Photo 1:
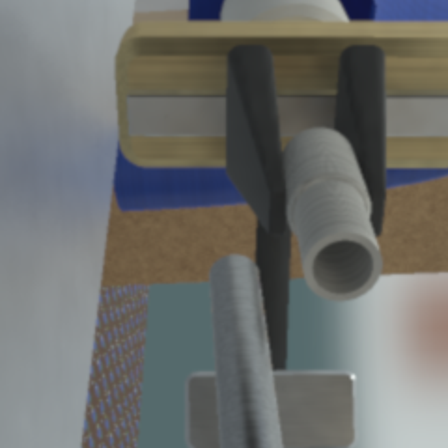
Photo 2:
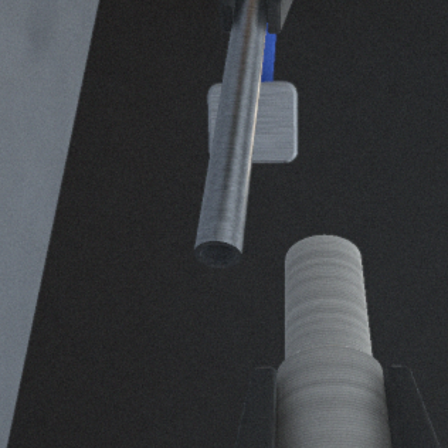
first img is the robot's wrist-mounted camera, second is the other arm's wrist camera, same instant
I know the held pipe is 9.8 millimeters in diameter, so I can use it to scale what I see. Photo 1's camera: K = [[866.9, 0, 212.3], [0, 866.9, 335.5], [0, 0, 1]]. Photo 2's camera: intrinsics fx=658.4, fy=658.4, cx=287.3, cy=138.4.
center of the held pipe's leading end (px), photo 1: (233, 275)
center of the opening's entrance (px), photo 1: (342, 267)
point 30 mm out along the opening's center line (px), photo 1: (364, 353)
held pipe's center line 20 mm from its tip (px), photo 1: (240, 341)
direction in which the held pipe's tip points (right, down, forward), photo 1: [-0.04, -0.64, 0.76]
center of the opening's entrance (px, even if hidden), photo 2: (323, 260)
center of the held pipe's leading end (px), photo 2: (217, 254)
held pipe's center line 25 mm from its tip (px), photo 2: (230, 163)
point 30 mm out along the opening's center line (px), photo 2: (317, 163)
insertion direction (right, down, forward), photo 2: [0.00, 0.64, -0.77]
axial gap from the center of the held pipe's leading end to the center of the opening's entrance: 0.7 mm
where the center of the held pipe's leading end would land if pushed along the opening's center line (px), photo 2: (217, 257)
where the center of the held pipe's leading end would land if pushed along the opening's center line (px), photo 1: (233, 273)
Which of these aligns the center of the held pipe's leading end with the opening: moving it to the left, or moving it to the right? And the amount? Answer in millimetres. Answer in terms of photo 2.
21.5 mm right
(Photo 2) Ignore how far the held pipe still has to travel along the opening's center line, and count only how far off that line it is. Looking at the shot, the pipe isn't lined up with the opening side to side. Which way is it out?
Left
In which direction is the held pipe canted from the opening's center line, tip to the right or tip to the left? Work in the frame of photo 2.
left
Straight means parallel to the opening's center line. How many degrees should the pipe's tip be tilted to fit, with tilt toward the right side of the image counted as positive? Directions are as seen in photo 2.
2°
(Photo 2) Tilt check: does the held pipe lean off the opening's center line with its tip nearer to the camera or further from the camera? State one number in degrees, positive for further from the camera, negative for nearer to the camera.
7
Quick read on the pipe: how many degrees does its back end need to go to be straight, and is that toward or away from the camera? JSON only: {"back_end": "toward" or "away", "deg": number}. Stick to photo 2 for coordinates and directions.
{"back_end": "away", "deg": 7}
